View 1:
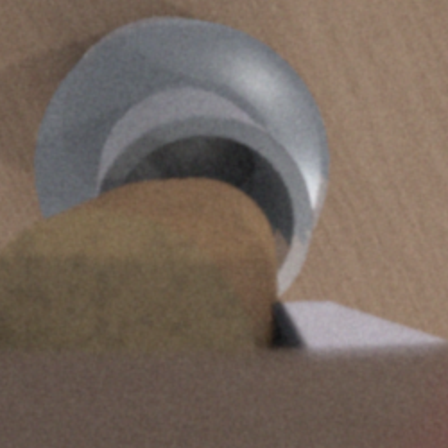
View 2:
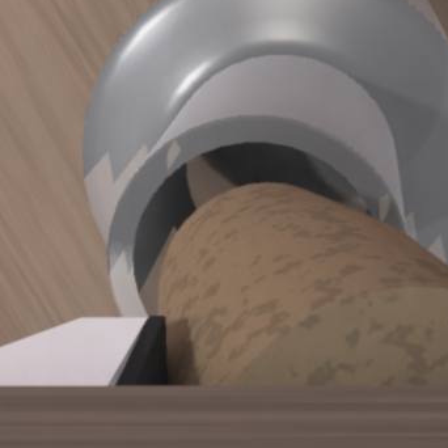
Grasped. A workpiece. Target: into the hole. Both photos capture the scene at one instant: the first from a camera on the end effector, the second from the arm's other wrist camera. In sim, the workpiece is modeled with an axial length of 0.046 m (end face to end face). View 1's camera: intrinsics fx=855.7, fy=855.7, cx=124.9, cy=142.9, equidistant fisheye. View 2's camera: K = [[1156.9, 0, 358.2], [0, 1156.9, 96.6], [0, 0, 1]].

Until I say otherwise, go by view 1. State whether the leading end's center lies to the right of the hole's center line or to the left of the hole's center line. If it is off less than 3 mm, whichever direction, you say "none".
none
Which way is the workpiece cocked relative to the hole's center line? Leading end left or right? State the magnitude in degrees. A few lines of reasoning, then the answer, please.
Leading end at (201, 252)
30 mm back along its center line: (147, 312)
If it were straight, that would be at (221, 319)
The difference has a component of 68.0 px left
At about 8.02 px/mm, that's 68.0 / 8.02 = 8.5 mm
Its back end leans asin(8.5 / 30) = 16° that way, so its leading end points right
=> right, 16°
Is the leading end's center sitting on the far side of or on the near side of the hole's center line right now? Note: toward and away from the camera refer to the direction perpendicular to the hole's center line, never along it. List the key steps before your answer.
View 1: leading end at (201, 252), hole at (203, 226)
View 2: leading end at (261, 280), hole at (257, 263)
Let g be the gap along the axis, d the offset away from view 1's camera, and s the offset to the right in view 1
s ≈ -1.7 mm
In view 1 it looks 3.7 mm out along the axis: 0.27 g + 0.96 d + 0.02 s = 3.7
In view 2 it looks 1.8 mm out along the axis: 0.34 g - 0.78 d + 0.52 s = 1.8
Solving: g = 10.2 mm, d = 1.0 mm
=> far side
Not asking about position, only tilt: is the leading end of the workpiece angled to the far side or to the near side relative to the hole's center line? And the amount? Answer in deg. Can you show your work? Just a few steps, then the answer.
Leading end at (201, 252)
30 mm back along its center line: (147, 312)
If it were straight, that would be at (221, 319)
The difference has a component of 25.8 px to the near side
At about 7.45 px/mm, that's 25.8 / 7.45 = 3.5 mm
Its back end leans asin(3.5 / 30) = 7° that way, so its leading end points to the far side
=> far side, 7°
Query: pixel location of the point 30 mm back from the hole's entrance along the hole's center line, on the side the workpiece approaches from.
(223, 281)
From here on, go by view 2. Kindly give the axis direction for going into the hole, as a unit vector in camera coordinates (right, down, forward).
[0.00, -0.19, 0.98]
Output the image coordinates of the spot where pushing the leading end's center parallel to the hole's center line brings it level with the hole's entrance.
(268, 252)
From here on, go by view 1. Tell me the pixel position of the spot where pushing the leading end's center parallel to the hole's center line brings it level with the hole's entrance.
(195, 235)
